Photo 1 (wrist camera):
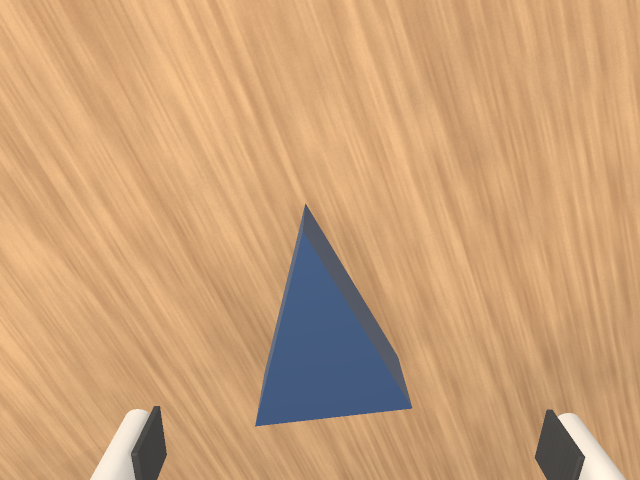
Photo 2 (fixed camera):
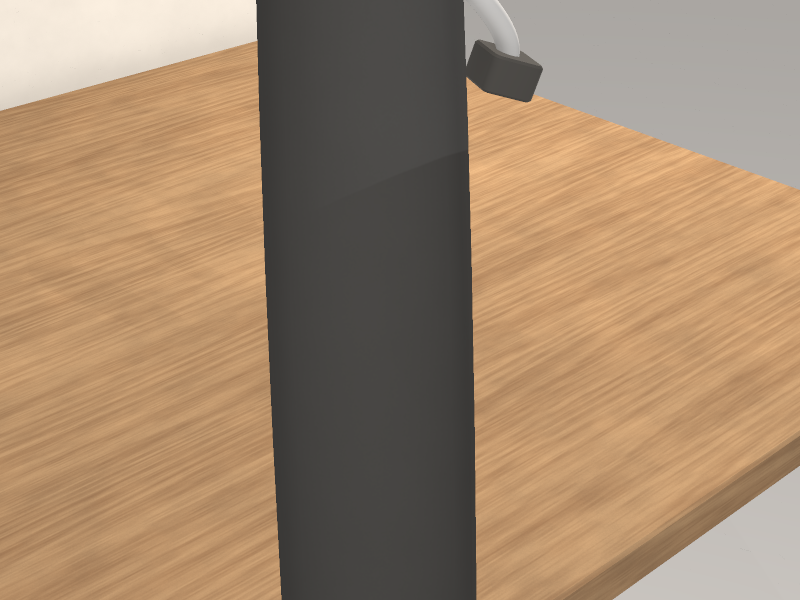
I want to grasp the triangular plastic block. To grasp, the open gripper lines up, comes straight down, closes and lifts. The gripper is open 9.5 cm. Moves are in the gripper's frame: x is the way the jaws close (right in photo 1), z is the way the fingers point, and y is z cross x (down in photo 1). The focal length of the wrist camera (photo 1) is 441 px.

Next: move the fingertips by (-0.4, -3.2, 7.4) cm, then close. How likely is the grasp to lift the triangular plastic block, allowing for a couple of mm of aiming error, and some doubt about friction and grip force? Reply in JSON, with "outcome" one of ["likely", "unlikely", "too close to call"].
{"outcome": "too close to call"}

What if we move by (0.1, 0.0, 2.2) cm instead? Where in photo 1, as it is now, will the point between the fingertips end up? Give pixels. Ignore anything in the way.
(350, 374)

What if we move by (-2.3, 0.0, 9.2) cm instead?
(285, 274)

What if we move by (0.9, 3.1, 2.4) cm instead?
(370, 450)
